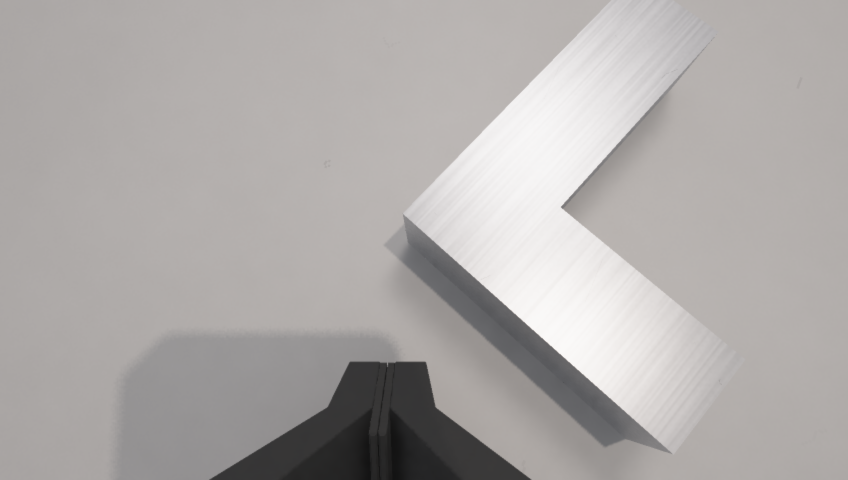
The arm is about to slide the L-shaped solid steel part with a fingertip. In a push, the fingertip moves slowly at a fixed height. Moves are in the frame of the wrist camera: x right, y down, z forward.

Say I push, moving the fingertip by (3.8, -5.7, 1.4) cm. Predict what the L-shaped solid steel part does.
It slides, and turns clockwise by about 20° (seen from above).
